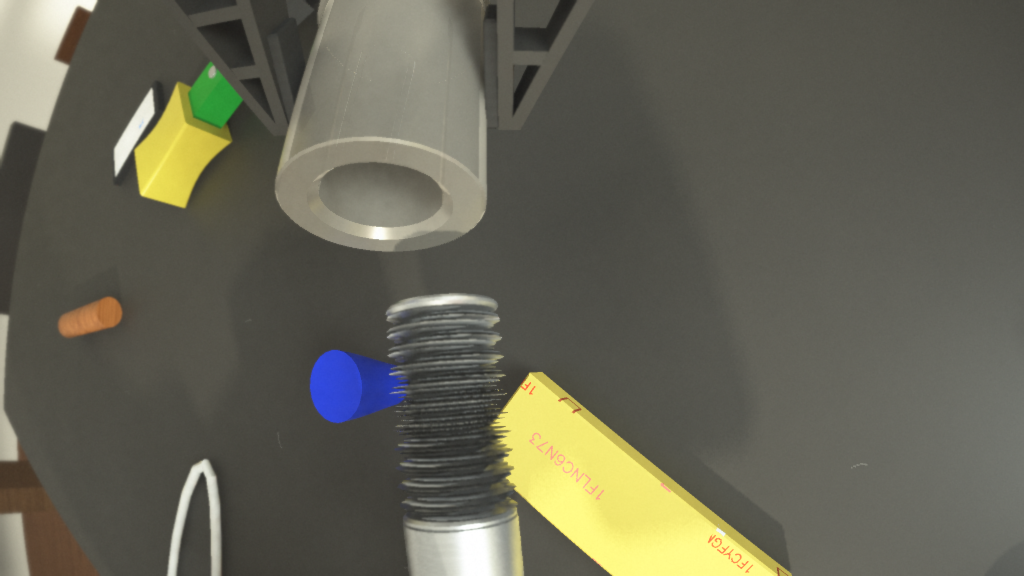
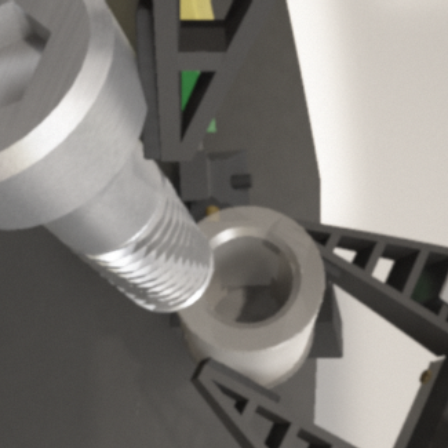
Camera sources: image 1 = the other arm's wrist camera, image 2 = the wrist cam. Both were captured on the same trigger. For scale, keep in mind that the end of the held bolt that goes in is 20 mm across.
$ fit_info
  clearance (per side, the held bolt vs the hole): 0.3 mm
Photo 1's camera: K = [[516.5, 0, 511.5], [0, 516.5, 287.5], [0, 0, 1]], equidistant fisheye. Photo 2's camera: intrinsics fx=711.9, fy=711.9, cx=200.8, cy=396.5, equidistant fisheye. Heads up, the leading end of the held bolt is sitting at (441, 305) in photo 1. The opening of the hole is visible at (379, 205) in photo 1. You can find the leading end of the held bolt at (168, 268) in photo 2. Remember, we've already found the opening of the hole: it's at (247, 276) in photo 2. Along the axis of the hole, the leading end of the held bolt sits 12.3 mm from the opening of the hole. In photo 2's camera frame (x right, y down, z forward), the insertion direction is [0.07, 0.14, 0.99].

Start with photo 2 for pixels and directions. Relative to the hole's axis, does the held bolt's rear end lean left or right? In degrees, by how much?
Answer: 10° left

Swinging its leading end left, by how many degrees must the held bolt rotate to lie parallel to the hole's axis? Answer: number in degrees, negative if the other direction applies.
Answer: 10

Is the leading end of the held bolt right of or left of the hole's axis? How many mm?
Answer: 16 mm left

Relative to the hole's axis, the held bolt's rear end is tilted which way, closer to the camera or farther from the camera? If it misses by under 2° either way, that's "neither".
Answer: farther

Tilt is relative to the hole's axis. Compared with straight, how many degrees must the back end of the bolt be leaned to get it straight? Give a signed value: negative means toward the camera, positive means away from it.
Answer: -2°
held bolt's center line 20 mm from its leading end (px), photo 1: (450, 422)
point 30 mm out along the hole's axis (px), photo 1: (365, 392)
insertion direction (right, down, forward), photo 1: [-0.03, -0.93, 0.37]
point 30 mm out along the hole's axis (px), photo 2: (246, 225)
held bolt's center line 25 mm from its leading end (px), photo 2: (127, 222)
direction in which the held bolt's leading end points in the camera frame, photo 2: [0.24, 0.15, 0.96]
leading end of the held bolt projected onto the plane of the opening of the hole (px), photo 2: (174, 285)
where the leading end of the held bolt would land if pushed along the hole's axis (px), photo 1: (443, 241)

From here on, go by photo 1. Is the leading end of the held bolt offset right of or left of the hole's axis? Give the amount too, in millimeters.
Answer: 11 mm right
